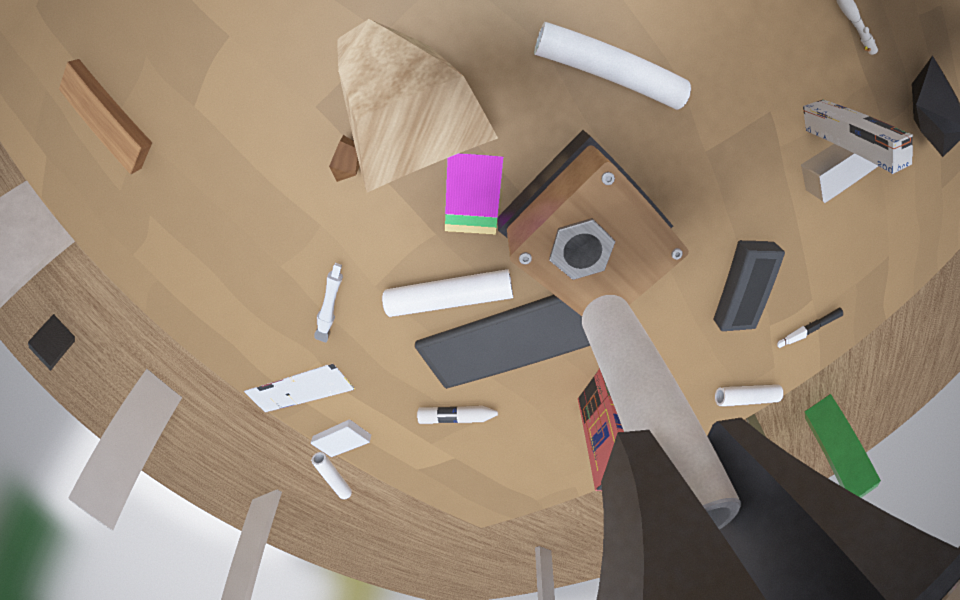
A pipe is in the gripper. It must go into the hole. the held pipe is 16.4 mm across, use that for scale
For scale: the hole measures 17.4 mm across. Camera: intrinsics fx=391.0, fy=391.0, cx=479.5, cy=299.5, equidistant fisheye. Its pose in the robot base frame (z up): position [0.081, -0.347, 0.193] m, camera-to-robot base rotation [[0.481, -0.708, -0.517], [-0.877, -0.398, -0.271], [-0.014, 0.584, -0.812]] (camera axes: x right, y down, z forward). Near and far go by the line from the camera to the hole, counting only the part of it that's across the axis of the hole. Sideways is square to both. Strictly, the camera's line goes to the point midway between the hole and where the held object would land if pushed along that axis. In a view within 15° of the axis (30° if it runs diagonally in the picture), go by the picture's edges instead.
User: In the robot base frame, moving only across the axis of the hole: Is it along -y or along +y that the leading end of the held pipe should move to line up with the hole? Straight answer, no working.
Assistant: -y
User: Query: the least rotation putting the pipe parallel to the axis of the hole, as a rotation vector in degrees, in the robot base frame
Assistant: [2, -7, 0]
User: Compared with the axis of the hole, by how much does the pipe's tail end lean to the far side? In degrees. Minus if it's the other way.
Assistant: -5
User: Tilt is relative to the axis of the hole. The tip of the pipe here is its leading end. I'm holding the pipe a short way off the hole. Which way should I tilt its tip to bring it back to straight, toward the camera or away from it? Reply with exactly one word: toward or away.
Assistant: toward
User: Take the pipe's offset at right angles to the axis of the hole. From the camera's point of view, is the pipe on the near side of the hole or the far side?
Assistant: The near side.
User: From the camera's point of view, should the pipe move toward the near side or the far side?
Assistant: Toward the far side.
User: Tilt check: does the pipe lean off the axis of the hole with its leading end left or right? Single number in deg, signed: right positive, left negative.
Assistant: -4
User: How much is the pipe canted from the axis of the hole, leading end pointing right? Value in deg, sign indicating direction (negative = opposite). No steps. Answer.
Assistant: -4
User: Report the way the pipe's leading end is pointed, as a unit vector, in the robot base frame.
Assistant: [-0.11, -0.04, -0.99]
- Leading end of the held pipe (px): x=606, y=317
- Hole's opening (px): x=582, y=251
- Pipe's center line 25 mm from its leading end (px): x=631, y=365
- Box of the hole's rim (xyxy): [563, 233, 602, 268]
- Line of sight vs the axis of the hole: 32 degrees
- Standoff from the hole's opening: 50 mm
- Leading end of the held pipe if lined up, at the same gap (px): x=613, y=326
